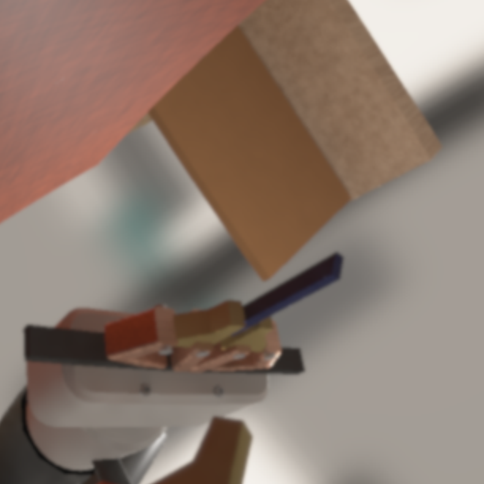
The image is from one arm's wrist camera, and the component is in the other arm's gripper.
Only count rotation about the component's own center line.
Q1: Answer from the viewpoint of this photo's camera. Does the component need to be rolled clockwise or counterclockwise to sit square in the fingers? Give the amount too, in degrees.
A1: 26° counterclockwise
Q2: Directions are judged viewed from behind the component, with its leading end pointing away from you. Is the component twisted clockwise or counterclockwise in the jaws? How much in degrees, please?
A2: 26° counterclockwise
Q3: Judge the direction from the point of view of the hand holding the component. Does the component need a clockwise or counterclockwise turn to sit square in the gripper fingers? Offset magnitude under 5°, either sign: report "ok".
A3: Clockwise
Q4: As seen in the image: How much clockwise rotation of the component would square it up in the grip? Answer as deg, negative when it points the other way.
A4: -26
